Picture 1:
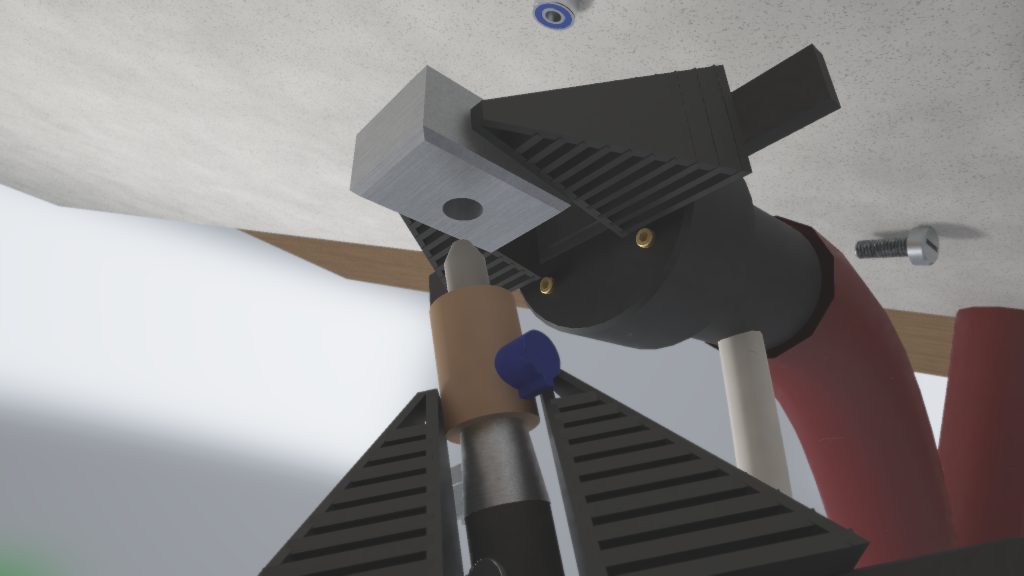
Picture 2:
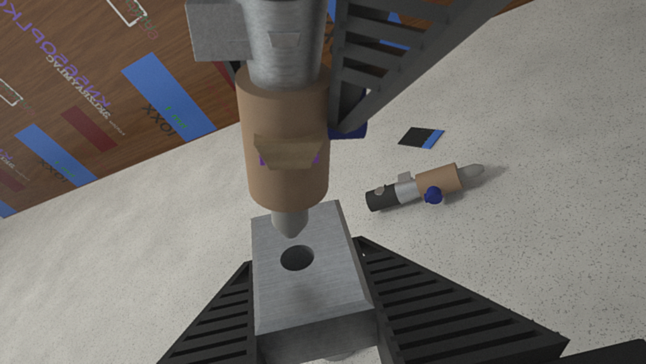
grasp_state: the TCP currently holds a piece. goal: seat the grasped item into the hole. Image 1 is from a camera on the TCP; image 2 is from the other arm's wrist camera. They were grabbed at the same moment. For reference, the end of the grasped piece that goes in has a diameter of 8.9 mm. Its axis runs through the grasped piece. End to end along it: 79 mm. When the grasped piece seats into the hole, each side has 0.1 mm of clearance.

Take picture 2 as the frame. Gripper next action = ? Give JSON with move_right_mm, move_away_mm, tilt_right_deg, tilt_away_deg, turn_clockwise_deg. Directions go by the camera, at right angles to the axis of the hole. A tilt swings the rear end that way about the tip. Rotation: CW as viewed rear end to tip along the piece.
{"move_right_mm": 0.0, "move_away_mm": -0.1, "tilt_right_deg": -8, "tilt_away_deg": 6, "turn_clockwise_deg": 0}
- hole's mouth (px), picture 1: [462, 209]
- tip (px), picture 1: [461, 244]
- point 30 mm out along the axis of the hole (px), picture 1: [459, 333]
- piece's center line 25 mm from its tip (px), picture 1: [479, 348]
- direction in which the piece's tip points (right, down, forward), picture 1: [-0.17, -0.86, 0.49]
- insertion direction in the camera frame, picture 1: [0.00, -0.89, 0.45]
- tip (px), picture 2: [290, 232]
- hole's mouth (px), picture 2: [297, 257]
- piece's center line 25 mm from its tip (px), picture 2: [287, 150]
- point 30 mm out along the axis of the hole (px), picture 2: [272, 163]
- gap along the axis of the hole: 9.2 mm
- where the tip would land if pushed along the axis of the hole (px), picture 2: [297, 257]
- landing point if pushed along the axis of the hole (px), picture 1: [462, 209]
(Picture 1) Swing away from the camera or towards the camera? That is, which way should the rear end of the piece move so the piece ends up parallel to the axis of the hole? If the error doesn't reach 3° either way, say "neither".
away
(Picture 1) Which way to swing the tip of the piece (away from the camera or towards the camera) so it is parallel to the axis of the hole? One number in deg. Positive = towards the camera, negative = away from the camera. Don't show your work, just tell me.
4
